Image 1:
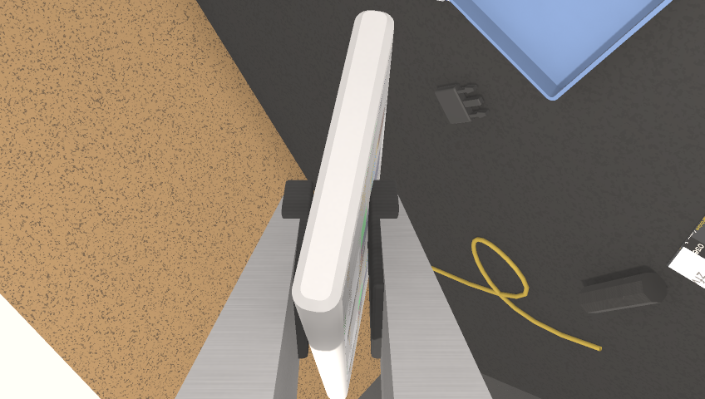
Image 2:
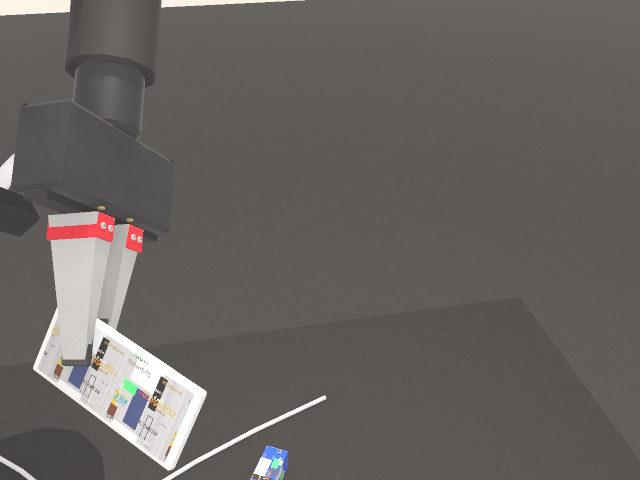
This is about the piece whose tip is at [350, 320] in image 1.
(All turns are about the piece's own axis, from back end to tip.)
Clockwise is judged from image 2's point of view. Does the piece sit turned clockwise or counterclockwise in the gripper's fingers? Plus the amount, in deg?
10° counterclockwise
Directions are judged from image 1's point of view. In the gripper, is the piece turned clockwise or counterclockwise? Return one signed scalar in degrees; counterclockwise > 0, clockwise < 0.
-10
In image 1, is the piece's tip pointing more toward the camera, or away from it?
Away
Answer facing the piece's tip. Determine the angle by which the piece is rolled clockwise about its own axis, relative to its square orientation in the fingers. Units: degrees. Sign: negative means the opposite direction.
-10
